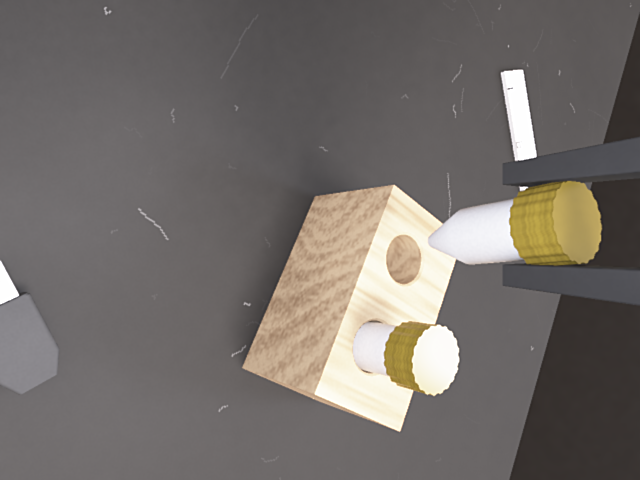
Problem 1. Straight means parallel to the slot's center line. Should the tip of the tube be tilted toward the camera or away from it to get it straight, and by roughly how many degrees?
Toward the camera, 3°
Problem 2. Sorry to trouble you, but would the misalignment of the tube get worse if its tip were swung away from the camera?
Yes
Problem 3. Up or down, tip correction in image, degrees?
Up 5°
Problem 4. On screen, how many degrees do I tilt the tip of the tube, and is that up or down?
5°, up
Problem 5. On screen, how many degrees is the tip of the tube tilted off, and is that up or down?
5°, down
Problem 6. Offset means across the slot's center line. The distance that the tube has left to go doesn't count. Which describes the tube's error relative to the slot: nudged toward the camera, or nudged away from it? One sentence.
It's nudged toward the camera.
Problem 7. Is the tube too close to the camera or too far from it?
Too close
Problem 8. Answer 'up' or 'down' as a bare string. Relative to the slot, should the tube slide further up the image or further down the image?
down
